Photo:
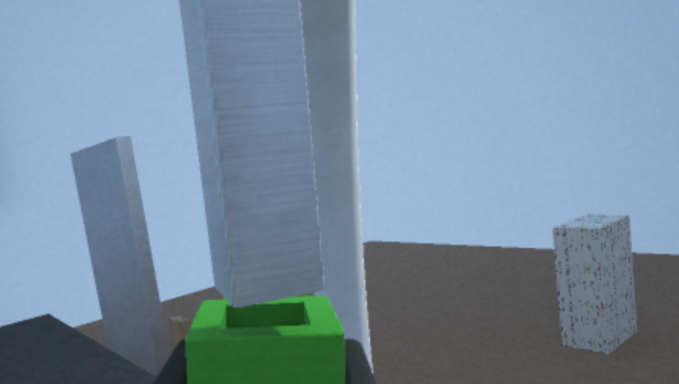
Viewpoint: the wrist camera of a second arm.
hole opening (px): [265, 314]
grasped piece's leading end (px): [267, 287]
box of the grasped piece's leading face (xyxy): [213, 270, 327, 308]
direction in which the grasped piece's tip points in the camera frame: [0.09, 0.98, 0.17]

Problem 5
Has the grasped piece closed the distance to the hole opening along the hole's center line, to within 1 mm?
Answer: no
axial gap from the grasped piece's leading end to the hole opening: 9.0 mm
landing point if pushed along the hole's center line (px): [268, 326]

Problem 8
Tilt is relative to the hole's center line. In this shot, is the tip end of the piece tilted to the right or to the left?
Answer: It's tilted to the right.

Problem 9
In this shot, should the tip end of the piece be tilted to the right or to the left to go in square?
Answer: It should be tilted to the left.

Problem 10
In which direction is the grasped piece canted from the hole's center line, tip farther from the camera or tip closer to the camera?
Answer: farther

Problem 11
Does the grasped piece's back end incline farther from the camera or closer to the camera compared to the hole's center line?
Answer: closer

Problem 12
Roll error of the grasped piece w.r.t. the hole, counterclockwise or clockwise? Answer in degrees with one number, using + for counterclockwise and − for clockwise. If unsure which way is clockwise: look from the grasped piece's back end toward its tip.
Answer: 17

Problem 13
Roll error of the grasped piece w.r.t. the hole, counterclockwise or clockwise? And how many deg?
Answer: counterclockwise, 17 degrees

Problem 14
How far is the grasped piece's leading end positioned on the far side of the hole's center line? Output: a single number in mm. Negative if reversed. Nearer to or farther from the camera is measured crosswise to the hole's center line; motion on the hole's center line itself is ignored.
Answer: -10.3
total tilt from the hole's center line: 5 degrees
